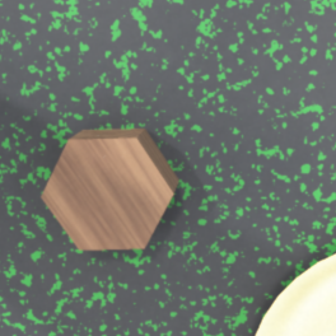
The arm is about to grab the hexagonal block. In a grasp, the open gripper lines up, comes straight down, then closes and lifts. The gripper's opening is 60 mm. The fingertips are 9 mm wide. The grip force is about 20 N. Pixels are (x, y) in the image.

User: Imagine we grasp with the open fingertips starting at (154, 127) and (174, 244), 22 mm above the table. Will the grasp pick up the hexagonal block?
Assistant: No
